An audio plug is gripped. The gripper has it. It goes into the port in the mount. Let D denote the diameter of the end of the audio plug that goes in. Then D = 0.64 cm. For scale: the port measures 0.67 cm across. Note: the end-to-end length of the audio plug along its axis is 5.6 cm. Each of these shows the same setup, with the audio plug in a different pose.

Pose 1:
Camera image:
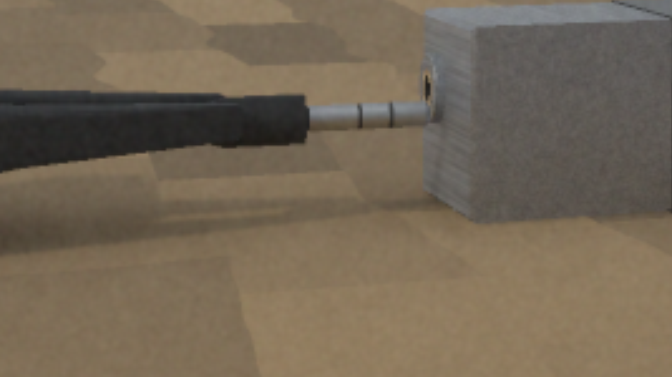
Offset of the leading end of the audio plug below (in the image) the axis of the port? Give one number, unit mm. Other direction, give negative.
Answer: 6.3

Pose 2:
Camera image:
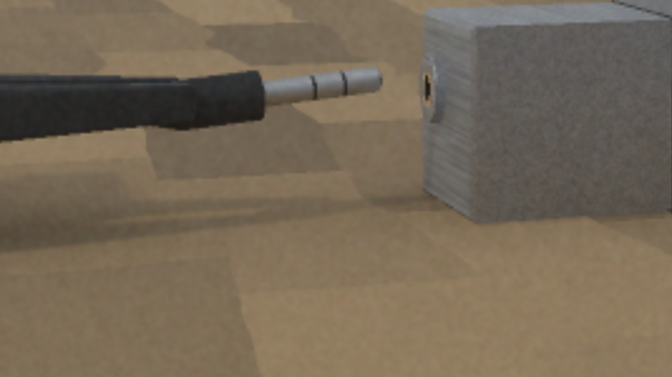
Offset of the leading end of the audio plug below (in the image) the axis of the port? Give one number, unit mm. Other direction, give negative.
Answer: -2.9

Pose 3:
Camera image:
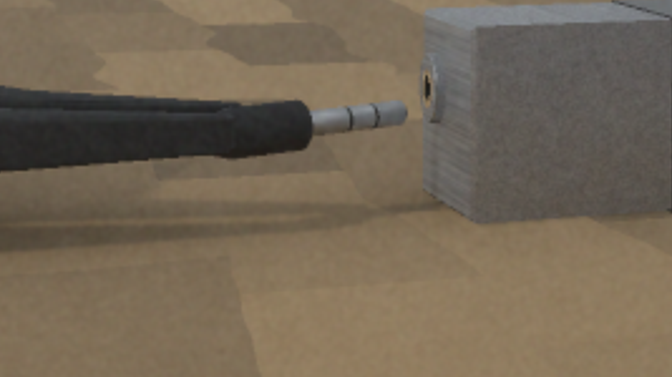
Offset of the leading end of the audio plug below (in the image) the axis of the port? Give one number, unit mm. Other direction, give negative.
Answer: 5.7

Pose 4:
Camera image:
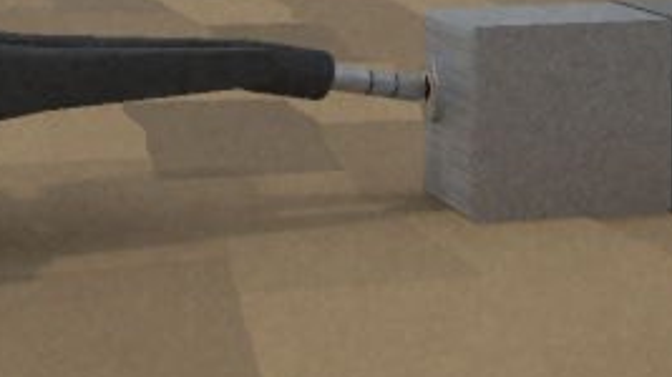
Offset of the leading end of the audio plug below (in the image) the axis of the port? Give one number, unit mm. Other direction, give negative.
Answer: 0.4
